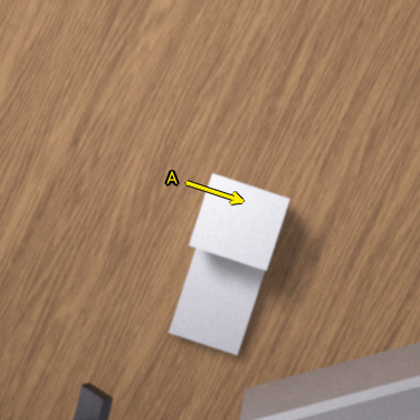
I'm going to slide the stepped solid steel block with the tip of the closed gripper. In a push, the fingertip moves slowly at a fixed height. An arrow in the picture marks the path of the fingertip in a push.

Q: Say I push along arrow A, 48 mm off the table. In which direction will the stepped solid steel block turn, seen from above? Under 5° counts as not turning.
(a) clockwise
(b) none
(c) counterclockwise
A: a
